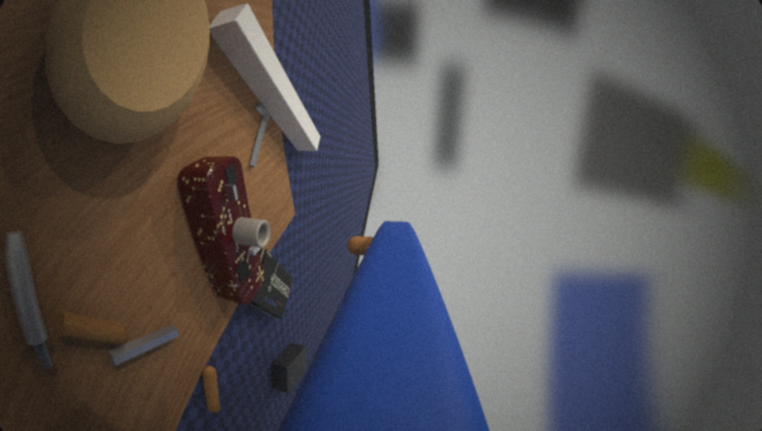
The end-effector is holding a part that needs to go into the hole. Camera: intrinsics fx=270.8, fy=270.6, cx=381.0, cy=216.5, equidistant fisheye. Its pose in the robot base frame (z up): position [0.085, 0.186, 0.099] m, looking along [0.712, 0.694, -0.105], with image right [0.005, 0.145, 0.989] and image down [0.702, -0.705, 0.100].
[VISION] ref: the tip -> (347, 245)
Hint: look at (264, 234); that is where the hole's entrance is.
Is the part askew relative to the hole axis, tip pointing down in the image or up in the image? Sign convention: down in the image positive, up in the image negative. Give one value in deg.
4
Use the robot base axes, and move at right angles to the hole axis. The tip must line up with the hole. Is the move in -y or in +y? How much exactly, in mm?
1.2 mm -y
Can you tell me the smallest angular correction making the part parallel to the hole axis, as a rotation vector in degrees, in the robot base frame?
[5, 1, 0]
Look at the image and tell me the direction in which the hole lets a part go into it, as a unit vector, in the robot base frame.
[0.00, 0.00, -1.00]
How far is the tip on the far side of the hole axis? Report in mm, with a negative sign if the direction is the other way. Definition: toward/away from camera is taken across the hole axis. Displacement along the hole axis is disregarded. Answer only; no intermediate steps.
1.9
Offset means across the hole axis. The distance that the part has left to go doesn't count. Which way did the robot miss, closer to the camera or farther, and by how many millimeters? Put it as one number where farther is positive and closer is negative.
+1.9 mm
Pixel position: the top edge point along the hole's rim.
(265, 224)
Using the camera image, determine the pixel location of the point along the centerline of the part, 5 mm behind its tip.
(358, 245)
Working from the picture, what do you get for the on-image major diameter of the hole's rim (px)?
19
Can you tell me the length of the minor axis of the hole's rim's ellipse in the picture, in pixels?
9
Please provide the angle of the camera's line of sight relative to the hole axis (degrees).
60
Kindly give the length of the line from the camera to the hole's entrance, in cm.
14.2 cm
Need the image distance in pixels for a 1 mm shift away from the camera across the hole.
1.0
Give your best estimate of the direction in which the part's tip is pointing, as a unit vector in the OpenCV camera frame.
[-1.00, -0.04, 0.06]
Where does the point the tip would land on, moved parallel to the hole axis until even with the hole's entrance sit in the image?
(265, 234)
